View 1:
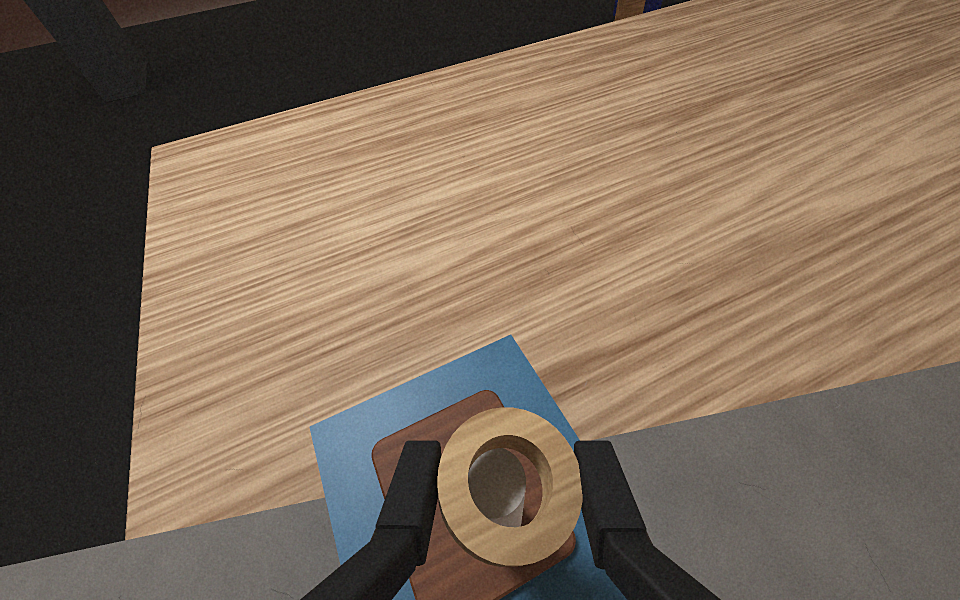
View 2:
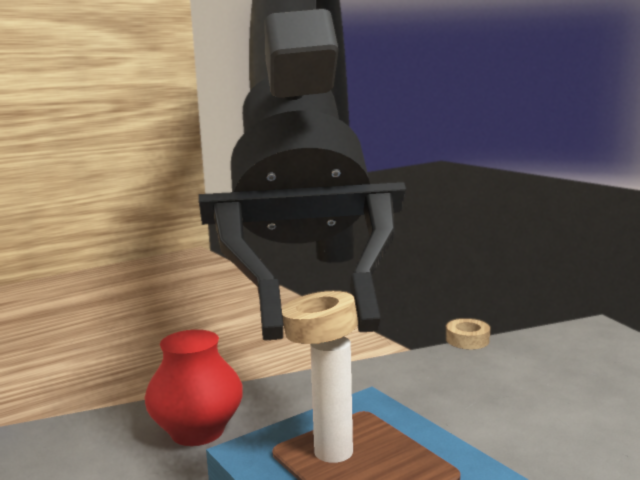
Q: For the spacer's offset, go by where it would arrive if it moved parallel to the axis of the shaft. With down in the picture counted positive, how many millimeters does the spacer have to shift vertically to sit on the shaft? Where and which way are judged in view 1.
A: -3.3 mm
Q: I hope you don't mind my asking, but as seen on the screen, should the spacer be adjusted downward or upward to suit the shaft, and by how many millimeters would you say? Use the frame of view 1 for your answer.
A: Upward, 3.3 mm
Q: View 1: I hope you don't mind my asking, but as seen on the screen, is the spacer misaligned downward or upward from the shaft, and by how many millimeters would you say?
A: Downward, 3.3 mm
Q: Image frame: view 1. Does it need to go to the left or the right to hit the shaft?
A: left
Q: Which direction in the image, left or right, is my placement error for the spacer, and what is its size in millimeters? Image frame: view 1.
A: Right, 3.4 mm
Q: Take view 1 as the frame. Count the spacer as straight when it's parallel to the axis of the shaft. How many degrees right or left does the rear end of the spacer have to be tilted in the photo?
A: 8° left.
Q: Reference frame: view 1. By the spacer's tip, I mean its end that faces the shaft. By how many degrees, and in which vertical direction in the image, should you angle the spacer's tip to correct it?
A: 2° down
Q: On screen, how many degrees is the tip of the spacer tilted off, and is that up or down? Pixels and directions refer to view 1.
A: 2°, up
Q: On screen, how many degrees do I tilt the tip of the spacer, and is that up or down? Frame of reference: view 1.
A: 2°, down
